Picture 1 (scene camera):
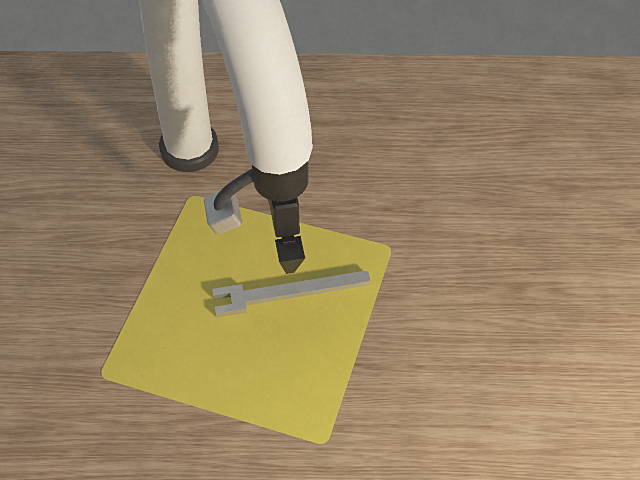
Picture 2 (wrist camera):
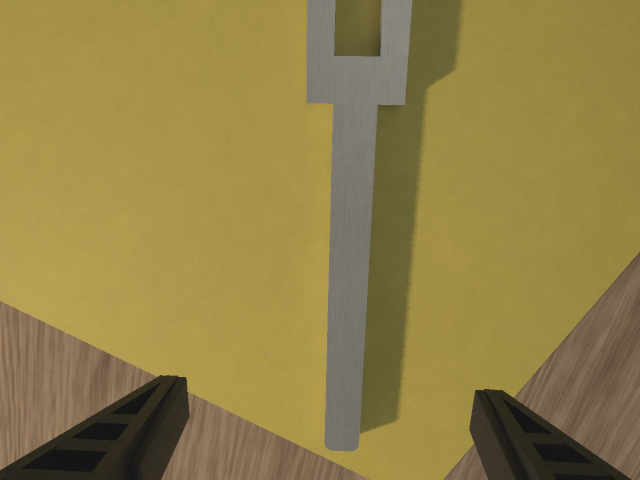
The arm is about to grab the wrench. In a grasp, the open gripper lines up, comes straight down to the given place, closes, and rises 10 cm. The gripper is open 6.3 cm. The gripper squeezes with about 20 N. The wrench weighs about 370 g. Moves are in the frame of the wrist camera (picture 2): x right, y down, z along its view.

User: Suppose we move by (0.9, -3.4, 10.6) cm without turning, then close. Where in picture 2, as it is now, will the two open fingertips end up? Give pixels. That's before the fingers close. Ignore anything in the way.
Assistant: (274, 241) and (412, 246)

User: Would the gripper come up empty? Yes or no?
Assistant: No

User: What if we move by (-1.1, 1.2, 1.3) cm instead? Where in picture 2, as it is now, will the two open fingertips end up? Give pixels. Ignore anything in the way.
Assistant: (158, 425) and (408, 436)
